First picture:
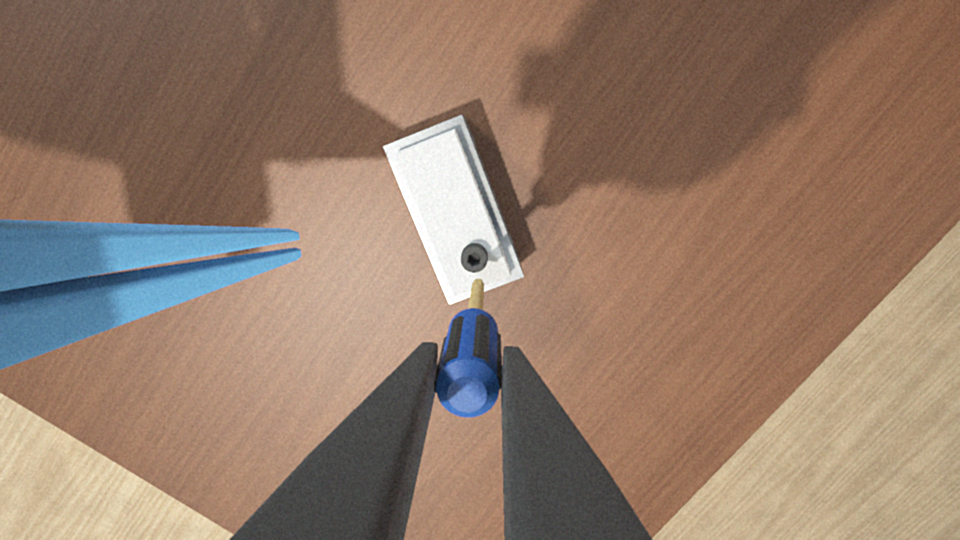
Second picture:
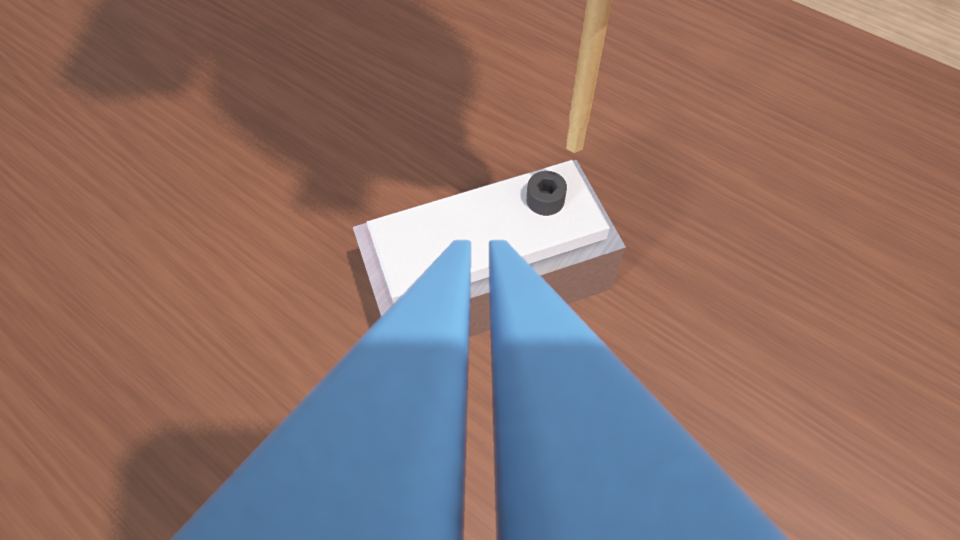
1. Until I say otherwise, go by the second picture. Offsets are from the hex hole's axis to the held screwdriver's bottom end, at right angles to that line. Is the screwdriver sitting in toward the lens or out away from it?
out

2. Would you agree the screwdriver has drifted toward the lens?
No

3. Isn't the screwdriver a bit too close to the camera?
No

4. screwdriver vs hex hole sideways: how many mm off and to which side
6 mm, right

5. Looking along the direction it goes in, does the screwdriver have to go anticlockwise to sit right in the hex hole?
Yes

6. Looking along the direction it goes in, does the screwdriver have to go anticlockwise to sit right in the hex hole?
Yes

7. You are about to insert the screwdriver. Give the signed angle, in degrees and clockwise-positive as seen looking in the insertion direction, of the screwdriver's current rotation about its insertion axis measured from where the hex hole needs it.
+24°
